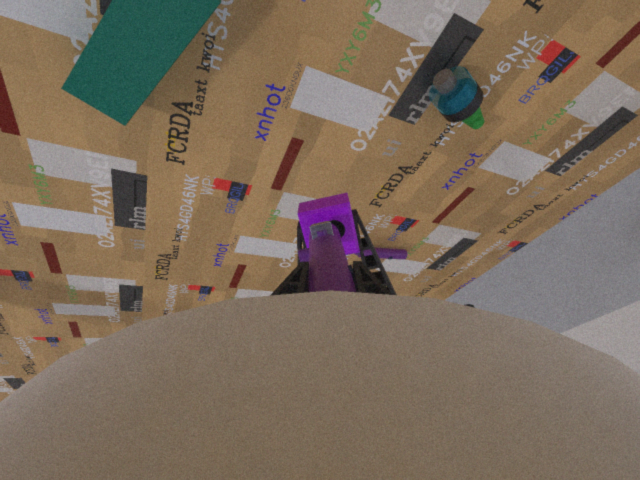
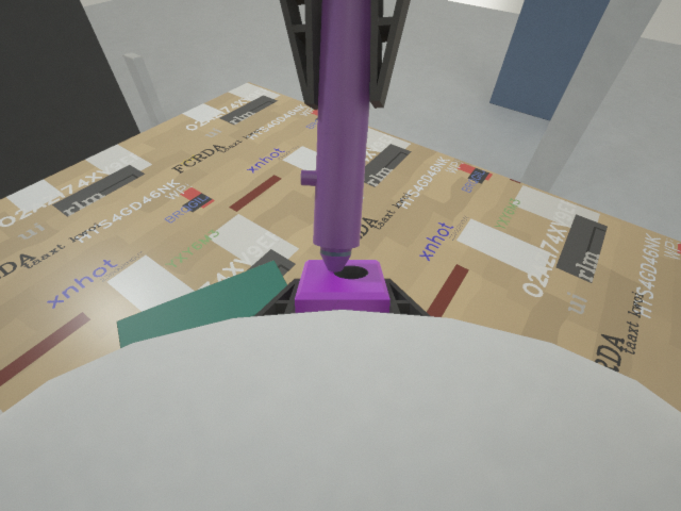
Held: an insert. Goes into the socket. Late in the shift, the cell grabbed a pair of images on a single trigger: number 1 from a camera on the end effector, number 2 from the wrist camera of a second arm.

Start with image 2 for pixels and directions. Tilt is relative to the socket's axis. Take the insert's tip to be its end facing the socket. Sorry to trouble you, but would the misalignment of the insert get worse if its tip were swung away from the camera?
No

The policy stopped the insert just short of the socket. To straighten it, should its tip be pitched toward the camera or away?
Its tip should be pitched away from the camera.

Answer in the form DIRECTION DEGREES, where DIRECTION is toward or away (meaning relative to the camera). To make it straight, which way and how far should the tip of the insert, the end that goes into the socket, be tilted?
away 6

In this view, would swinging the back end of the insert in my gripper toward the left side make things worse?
No

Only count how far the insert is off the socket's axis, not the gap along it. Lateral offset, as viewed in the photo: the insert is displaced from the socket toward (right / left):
Left

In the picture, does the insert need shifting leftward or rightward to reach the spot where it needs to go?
It needs shifting rightward.
